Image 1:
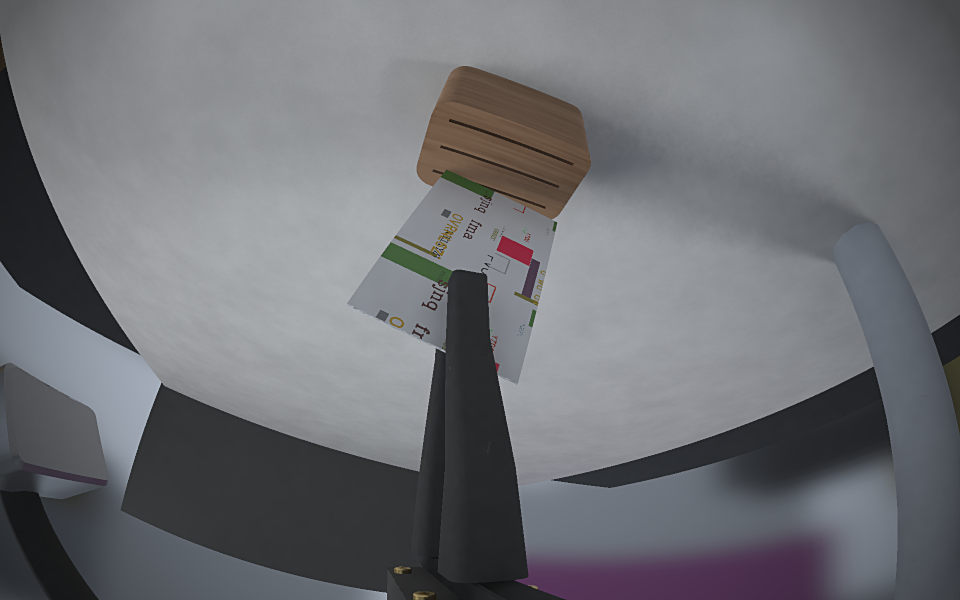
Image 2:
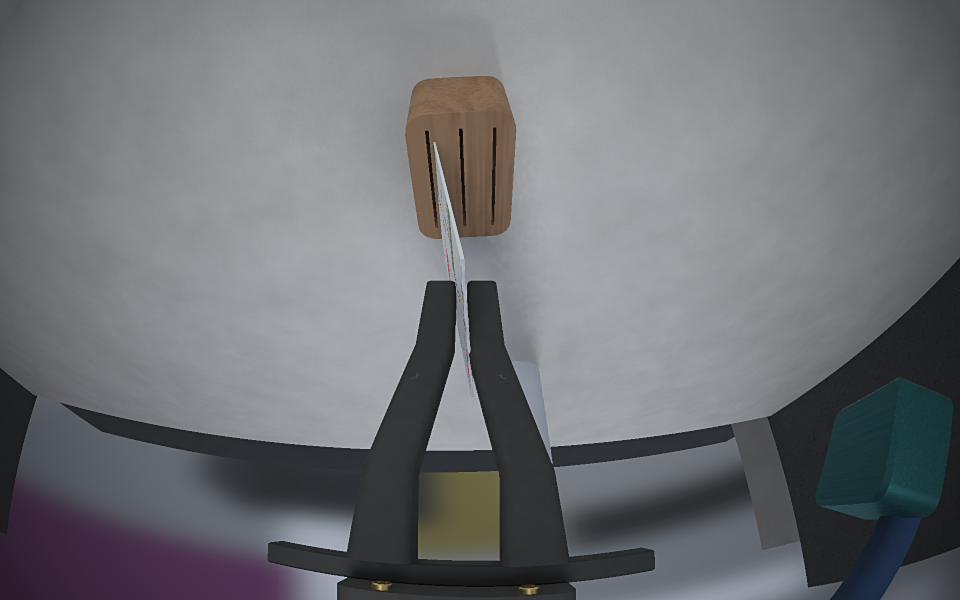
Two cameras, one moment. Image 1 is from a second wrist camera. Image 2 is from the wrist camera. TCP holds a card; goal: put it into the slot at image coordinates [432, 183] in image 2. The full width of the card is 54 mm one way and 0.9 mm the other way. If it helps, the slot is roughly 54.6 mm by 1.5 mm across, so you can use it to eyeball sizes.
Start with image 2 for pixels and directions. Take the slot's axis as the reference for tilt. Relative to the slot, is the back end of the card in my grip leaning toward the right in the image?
Yes
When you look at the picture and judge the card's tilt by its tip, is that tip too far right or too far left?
The tip is too far left.
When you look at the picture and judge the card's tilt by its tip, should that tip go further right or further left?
The tip should go further right.
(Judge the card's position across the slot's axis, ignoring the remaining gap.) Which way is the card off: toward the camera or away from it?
Away from the camera, 4.5 mm.
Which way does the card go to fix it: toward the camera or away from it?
Toward the camera, 4.5 mm.
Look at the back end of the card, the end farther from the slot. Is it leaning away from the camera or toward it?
Toward it
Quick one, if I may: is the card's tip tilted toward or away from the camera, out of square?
Away
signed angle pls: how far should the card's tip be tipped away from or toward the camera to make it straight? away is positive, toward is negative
-13°
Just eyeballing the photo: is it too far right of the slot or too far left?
It's too far right.
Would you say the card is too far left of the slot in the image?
No
